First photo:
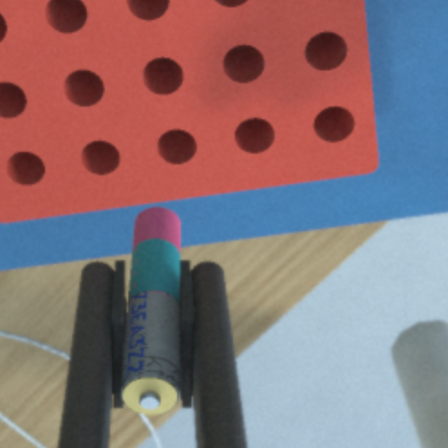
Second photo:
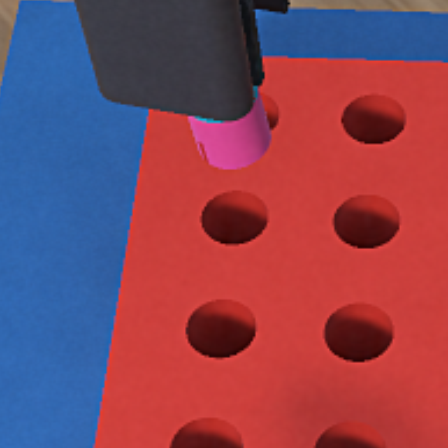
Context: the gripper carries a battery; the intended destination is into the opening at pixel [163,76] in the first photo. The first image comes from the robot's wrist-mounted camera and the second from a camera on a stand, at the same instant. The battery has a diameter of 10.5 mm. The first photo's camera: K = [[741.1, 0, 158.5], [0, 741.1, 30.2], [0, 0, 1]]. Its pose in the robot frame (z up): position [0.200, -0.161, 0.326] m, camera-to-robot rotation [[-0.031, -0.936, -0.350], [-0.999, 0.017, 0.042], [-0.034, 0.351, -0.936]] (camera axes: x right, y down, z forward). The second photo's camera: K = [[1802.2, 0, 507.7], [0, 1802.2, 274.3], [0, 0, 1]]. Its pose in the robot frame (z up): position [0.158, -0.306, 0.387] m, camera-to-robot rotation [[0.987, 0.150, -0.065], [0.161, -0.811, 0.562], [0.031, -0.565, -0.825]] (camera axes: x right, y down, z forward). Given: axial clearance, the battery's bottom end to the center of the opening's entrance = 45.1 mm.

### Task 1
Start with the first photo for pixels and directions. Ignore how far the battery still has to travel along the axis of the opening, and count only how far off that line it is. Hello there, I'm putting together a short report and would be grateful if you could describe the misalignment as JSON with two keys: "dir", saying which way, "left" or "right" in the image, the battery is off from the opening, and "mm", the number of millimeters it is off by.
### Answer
{"dir": "right", "mm": 1.0}

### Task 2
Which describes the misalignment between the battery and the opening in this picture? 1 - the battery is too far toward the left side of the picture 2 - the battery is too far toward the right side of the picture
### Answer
2

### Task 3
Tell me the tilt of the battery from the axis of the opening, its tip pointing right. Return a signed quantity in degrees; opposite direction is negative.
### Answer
-0.6

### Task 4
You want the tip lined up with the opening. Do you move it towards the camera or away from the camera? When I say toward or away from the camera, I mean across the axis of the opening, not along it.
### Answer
Towards
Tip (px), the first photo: [157, 223]
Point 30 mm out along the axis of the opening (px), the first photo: [159, 127]
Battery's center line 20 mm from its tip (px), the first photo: [154, 291]
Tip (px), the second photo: [235, 142]
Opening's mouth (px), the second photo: [358, 332]
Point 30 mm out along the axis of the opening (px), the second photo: [351, 223]
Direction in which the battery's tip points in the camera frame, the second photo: [0.07, 0.58, 0.81]
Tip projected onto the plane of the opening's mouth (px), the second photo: [261, 314]
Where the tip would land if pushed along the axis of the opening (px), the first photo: [163, 129]
